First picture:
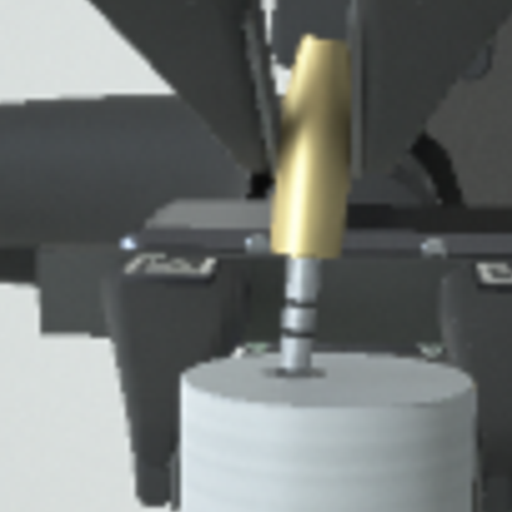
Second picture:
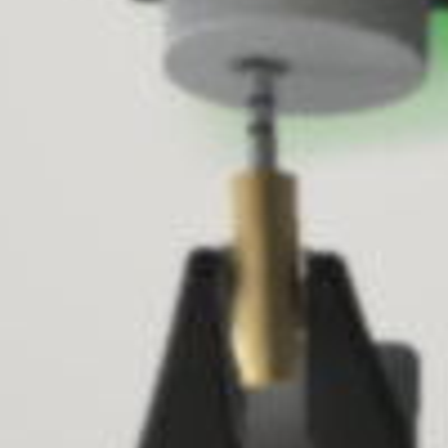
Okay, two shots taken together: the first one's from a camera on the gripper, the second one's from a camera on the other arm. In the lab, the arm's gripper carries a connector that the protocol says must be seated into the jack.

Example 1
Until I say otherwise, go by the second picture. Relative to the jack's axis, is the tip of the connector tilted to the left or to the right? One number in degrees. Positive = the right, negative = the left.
-4

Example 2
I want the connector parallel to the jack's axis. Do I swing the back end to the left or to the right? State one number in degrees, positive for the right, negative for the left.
-4
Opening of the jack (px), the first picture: (293, 373)
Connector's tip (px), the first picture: (294, 371)
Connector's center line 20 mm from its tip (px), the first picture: (310, 200)
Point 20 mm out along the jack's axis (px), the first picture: (295, 202)
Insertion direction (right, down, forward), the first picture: [-0.02, 1.00, 0.04]
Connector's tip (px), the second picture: (260, 68)
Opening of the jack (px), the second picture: (259, 66)
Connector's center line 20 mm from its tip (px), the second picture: (264, 227)
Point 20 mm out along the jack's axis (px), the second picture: (250, 225)
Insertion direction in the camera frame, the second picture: [0.04, -0.91, 0.41]
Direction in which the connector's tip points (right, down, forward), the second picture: [-0.04, -0.91, 0.41]
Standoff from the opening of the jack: 0 mm
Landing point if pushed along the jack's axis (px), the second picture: (260, 66)
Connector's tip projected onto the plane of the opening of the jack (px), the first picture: (294, 373)
